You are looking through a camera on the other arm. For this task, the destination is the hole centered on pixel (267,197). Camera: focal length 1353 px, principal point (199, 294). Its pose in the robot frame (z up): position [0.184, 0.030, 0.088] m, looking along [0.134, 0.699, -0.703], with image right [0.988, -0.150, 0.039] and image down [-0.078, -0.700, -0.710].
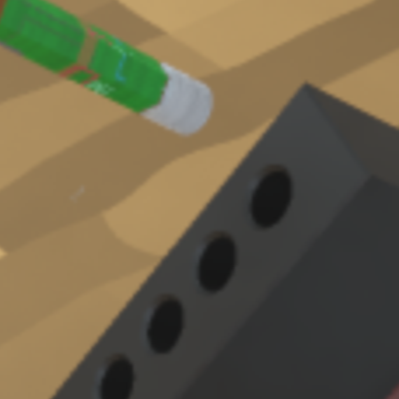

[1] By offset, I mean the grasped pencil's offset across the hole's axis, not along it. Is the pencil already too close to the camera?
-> No
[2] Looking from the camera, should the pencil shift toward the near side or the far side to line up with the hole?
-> Near side
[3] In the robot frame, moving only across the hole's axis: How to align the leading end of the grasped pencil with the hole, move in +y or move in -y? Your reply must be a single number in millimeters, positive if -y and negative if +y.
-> +9
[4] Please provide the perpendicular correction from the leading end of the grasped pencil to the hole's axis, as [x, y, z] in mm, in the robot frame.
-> [-1.3, -9.4, -4.4]
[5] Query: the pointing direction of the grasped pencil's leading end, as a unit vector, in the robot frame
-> [0.72, 0.24, -0.65]
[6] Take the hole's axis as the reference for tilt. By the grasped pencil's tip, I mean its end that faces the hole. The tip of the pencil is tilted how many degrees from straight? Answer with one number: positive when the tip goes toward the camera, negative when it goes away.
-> -7°
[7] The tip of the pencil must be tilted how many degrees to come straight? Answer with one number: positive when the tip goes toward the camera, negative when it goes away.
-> +7°
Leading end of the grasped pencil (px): (195, 110)
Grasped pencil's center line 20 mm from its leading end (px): (111, 68)
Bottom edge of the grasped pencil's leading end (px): (186, 130)
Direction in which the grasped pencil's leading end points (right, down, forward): [0.65, 0.24, 0.73]
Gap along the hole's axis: 17 mm
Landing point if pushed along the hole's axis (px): (266, 142)
